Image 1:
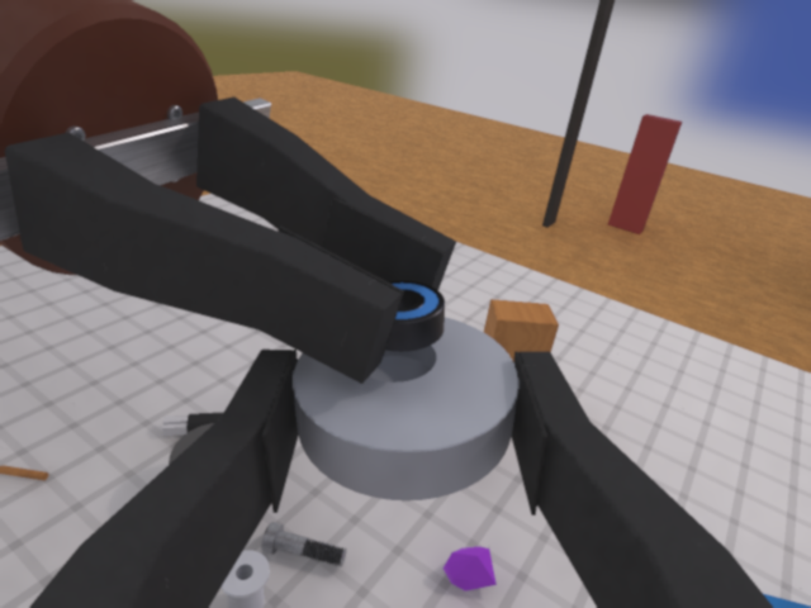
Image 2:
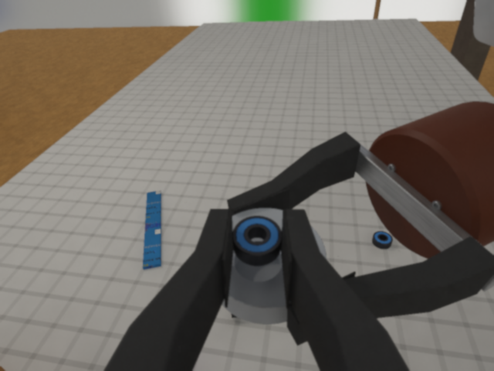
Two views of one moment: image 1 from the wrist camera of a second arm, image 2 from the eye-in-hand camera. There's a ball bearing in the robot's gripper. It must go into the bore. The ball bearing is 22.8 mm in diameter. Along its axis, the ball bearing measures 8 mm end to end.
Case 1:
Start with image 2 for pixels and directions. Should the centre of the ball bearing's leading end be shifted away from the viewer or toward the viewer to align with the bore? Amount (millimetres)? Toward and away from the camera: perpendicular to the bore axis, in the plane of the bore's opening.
Toward, 1.9 mm
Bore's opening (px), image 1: (394, 355)
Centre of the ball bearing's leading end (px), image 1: (401, 327)
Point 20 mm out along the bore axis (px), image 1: (394, 292)
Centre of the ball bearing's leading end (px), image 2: (257, 245)
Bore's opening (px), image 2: (258, 260)
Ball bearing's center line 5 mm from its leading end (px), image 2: (257, 238)
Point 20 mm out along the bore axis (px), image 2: (258, 234)
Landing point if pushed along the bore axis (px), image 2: (257, 257)
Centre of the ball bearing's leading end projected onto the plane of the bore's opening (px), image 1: (401, 356)

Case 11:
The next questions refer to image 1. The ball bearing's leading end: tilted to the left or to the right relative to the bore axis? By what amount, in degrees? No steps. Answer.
Right, 1 degree
